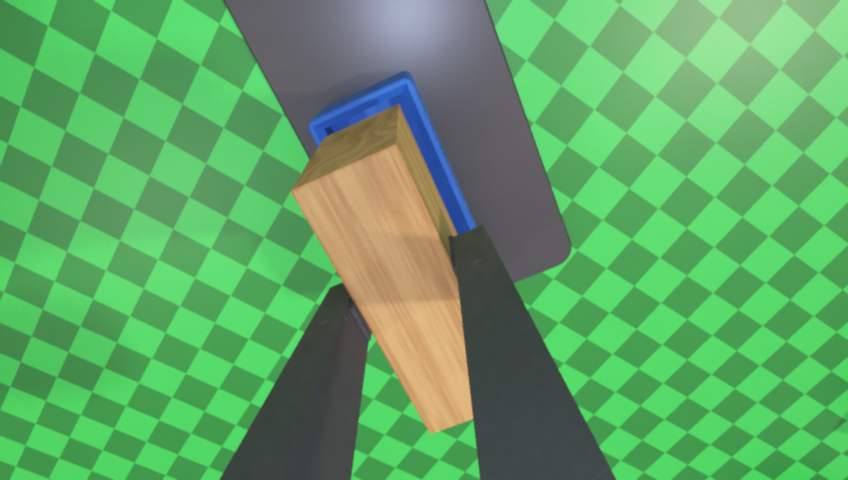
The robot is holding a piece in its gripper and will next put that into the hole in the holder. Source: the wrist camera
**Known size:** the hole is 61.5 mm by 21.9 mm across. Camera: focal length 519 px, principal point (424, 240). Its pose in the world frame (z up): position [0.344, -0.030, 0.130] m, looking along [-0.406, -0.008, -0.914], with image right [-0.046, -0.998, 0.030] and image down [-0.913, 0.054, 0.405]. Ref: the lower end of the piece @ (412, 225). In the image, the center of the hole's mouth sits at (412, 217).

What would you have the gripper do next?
It's lined up and straight, so push it straight in.

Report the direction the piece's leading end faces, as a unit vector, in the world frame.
[0.00, 0.00, -1.00]

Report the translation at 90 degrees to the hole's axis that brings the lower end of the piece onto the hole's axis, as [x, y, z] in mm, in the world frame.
[-0.5, -0.1, 0.0]
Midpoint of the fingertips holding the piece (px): (412, 268)
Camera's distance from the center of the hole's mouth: 14.1 cm
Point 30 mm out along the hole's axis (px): (414, 267)
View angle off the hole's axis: 21°
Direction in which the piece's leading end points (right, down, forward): [-0.03, -0.40, 0.91]
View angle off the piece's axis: 22°
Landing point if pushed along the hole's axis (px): (412, 215)
